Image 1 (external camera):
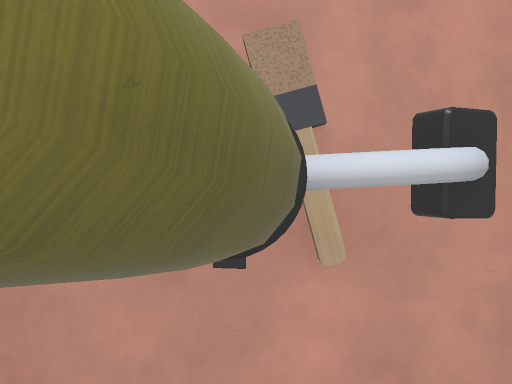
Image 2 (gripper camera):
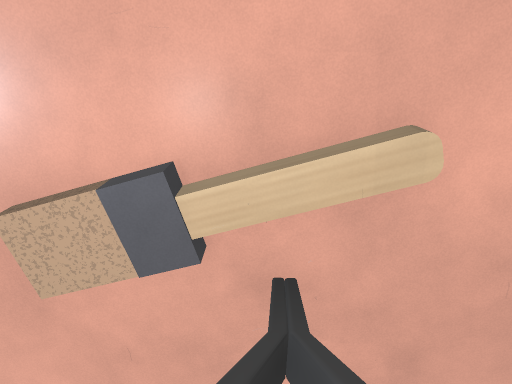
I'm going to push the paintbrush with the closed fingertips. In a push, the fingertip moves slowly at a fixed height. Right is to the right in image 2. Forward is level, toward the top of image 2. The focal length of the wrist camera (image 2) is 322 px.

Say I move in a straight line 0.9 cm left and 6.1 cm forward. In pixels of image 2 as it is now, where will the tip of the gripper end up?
(263, 162)

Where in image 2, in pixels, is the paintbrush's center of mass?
(182, 213)

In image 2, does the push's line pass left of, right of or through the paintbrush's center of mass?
Right of it

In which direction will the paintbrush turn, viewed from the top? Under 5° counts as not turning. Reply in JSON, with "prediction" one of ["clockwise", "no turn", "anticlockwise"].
{"prediction": "anticlockwise"}

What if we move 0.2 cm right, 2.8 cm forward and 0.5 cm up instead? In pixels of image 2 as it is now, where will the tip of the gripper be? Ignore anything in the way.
(292, 248)
